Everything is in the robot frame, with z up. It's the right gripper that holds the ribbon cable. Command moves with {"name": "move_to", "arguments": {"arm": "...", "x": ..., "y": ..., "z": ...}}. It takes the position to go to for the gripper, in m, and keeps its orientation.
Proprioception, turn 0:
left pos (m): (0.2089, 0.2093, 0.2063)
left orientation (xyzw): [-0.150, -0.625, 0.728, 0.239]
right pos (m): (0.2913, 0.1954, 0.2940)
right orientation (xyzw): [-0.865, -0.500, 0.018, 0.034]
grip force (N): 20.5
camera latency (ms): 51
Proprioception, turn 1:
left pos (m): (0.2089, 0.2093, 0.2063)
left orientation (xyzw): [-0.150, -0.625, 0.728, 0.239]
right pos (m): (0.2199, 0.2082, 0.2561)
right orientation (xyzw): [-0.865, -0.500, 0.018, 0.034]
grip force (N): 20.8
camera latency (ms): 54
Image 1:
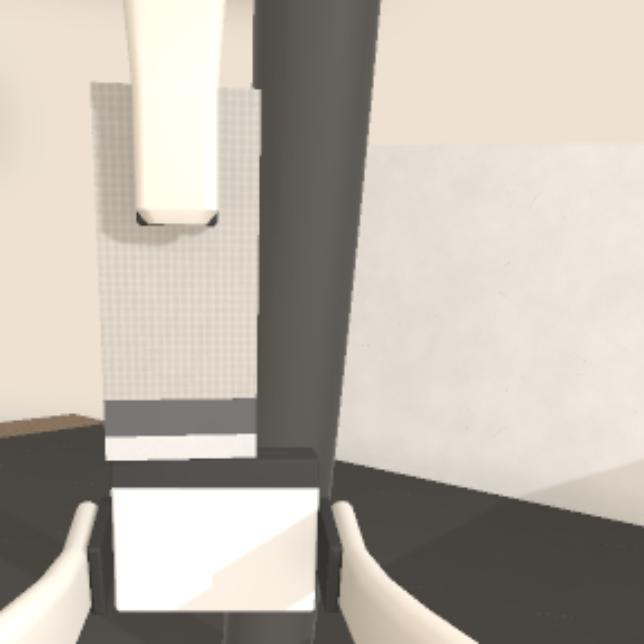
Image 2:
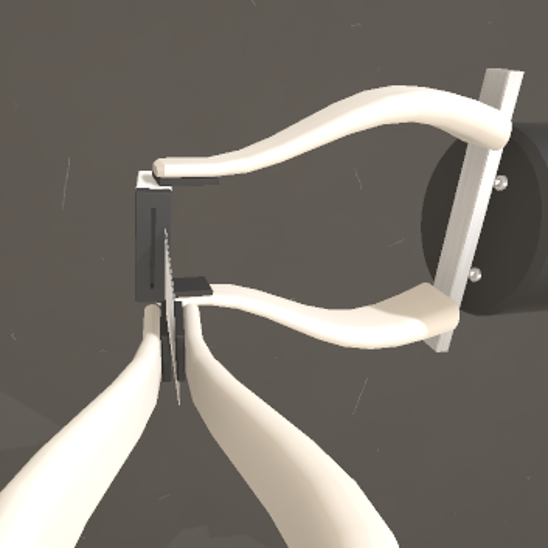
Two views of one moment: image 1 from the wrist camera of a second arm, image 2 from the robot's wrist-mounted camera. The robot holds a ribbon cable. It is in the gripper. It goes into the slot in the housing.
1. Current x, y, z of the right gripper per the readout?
(0.2199, 0.2082, 0.2561)
